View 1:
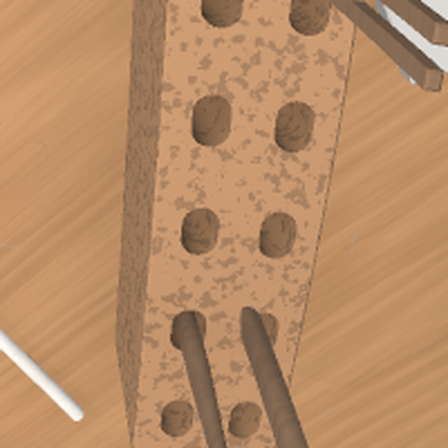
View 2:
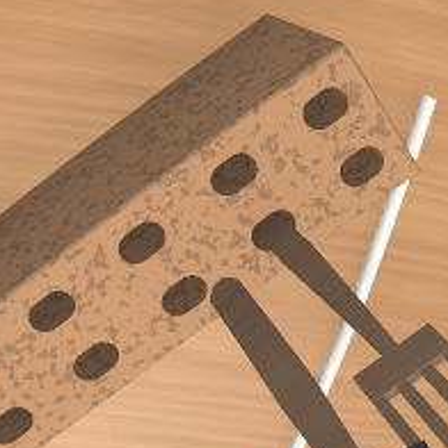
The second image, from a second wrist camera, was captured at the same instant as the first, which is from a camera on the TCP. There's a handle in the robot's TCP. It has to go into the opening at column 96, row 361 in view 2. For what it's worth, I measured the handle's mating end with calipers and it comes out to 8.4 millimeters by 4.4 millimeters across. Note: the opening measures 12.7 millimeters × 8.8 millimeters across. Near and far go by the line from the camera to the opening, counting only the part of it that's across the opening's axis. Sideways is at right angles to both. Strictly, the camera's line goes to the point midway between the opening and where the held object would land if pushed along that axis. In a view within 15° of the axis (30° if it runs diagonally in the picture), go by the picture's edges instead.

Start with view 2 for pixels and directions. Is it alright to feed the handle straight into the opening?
Not yet. Roll the handle 7 degrees clockwise, as seen from its rear end. Shift the handle 35.6 mm left and 13.9 mm away from the camera. Then push it straight in.
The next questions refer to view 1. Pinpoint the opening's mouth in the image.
[211, 121]
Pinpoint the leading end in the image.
[246, 315]
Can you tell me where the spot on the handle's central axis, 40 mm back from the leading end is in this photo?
[286, 428]
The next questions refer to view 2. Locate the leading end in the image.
[221, 286]
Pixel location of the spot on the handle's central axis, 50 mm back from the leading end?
[292, 386]
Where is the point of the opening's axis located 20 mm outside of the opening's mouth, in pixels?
[110, 397]
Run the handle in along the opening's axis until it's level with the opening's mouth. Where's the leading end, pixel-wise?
[195, 252]
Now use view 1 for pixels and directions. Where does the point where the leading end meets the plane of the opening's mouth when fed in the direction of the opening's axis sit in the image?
[228, 265]
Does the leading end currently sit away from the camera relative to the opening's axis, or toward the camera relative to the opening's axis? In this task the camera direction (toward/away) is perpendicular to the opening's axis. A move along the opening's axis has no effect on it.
Away
